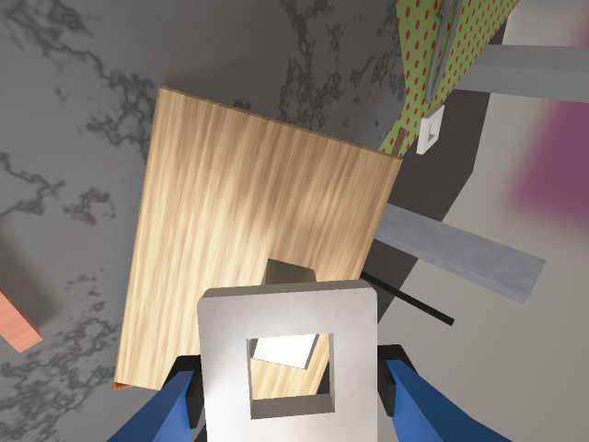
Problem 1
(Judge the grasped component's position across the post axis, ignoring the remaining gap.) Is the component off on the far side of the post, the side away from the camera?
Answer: No
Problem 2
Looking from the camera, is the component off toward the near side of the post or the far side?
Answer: Near side
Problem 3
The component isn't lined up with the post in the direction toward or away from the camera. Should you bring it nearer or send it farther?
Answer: Farther
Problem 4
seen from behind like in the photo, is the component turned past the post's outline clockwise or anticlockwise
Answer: anticlockwise
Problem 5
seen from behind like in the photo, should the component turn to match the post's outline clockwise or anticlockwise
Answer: clockwise
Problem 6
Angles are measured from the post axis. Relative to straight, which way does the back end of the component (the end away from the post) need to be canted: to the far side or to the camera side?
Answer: Far side
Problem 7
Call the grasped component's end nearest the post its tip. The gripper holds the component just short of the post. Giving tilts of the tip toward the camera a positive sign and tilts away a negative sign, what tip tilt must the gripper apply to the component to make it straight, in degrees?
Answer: +9°
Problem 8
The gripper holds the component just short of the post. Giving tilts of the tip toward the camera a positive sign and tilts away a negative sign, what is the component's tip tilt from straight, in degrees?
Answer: -9°
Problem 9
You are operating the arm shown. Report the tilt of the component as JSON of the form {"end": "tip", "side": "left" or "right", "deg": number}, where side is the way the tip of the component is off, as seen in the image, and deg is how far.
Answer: {"end": "tip", "side": "left", "deg": 2}
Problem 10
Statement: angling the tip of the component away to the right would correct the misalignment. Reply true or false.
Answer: true
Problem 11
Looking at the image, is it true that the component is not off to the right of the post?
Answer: No
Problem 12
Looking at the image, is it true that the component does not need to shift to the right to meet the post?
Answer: Yes
